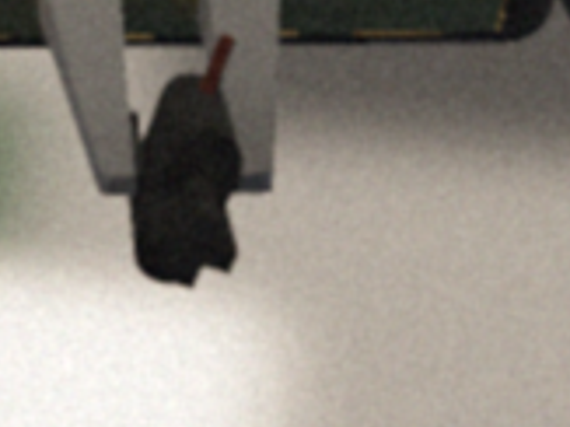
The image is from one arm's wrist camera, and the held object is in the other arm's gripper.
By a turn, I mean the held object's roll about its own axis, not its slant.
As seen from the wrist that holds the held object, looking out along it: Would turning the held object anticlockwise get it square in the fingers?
no
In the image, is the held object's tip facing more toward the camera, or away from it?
toward
